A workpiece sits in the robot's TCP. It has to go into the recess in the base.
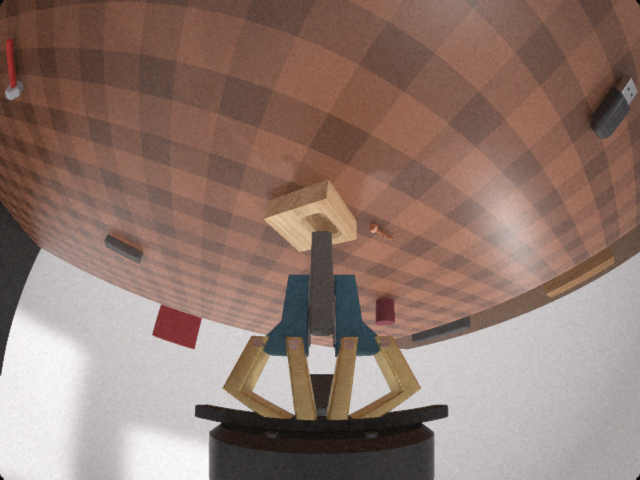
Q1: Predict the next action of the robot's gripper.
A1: Tilt the workpiece's back end 5.1° to the left, pivoting on its tip. Roll it 28.7° anticlockwise, as seen from its back end. Move the workpiece 0.8 mm to the left. Then slide it straight in.
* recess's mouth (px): x=321, y=227
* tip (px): x=321, y=240
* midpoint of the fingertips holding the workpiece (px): x=321, y=281
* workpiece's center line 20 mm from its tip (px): x=321, y=273
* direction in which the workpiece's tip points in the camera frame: [0.00, -0.82, 0.57]
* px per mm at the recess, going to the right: 1.8
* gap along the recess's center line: 8.6 mm
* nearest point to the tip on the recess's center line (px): x=320, y=240
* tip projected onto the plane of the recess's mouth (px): x=323, y=227
